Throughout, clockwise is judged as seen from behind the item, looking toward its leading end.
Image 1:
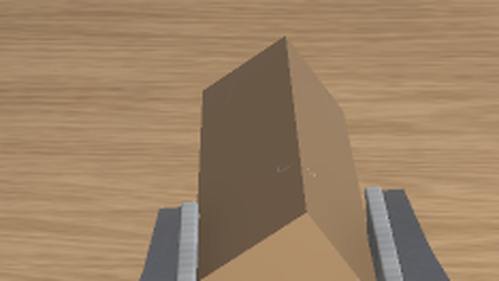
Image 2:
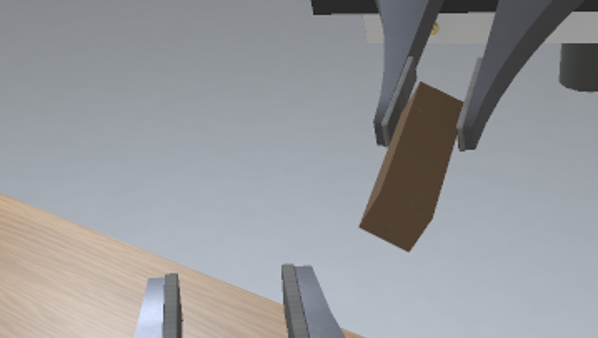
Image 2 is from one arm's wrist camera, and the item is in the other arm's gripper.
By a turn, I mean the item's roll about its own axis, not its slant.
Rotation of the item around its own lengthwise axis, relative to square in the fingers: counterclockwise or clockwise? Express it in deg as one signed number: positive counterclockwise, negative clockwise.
31
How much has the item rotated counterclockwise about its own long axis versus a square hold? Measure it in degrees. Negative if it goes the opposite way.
31
